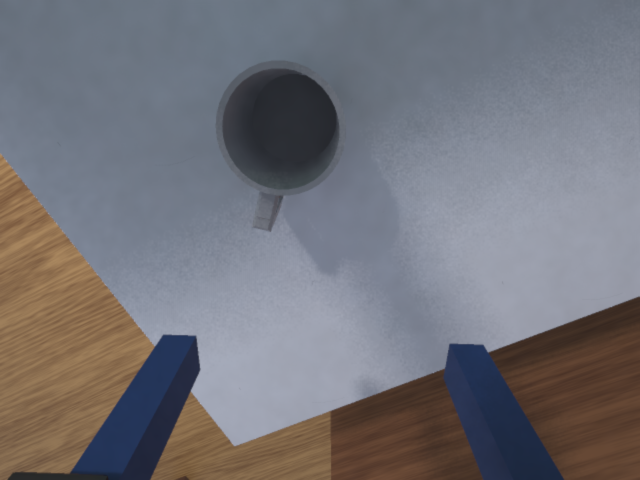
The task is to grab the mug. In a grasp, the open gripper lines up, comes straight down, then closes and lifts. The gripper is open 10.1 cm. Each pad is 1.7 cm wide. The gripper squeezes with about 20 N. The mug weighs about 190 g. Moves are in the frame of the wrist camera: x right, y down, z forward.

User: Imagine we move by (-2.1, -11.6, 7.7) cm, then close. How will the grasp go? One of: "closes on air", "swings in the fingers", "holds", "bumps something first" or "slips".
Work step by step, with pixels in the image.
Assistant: Open fingertips: (204, 125) and (369, 129)
Their height above the table: 5.4 cm
Way in: clear.
The fingers overlap it by 3.5 cm from their tips.
Width at the pads: 6.8 cm
Once gripped, the pads press on it head-on.
Weight: about 190 g
Center of mass: (287, 133), 0.6 cm horizontally from the middle of where it's gripped
The pads can hold that.
Answer: holds

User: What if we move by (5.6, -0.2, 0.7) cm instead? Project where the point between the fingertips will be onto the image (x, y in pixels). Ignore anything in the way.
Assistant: (452, 346)

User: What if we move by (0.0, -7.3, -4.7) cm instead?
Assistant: (322, 149)

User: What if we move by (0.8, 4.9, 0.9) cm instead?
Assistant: (340, 464)

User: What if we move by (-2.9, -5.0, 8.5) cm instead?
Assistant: (274, 236)
